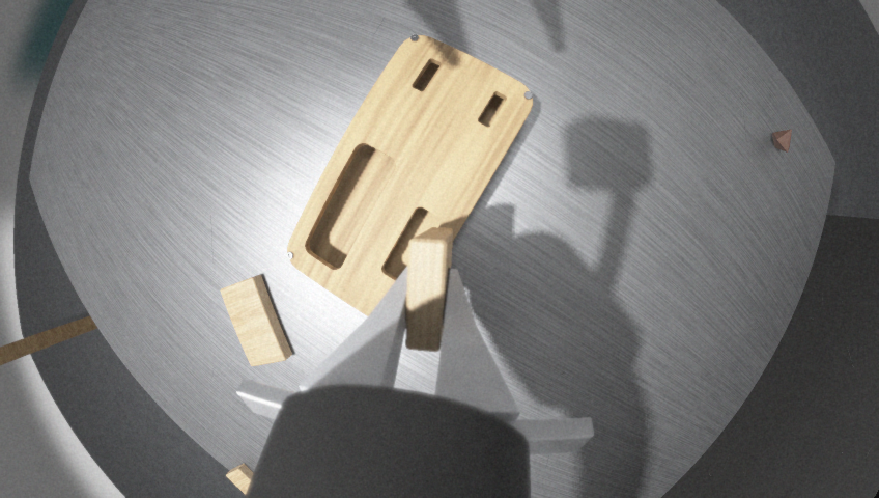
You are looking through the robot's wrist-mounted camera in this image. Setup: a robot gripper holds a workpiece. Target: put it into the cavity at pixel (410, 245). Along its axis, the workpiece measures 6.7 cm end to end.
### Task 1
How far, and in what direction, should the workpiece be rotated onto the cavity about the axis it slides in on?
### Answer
28 degrees clockwise
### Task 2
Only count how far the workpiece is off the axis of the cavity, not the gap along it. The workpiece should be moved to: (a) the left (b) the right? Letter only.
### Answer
a
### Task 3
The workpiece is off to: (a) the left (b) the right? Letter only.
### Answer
b
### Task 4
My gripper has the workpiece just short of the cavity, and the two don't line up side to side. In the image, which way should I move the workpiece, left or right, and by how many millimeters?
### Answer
Left, 16.4 mm
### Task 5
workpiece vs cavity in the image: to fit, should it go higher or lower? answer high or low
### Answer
high
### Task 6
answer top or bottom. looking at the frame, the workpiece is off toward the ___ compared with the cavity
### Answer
bottom
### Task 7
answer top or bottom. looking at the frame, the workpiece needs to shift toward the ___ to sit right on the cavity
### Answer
top
